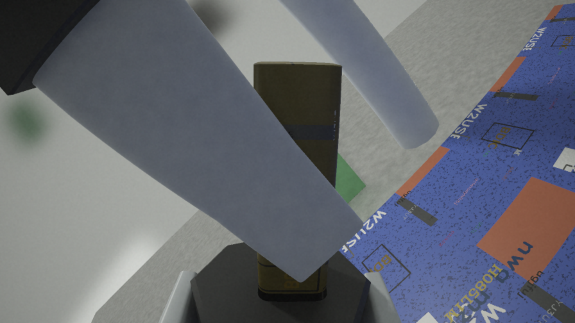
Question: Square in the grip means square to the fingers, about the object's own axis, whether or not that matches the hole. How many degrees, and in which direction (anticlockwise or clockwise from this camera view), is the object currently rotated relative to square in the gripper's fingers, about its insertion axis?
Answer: 18°, clockwise

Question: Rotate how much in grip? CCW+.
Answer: +18°

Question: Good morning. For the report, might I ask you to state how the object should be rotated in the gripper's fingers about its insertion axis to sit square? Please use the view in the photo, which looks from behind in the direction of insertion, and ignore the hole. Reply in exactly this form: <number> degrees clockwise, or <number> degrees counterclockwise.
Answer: 18 degrees counterclockwise
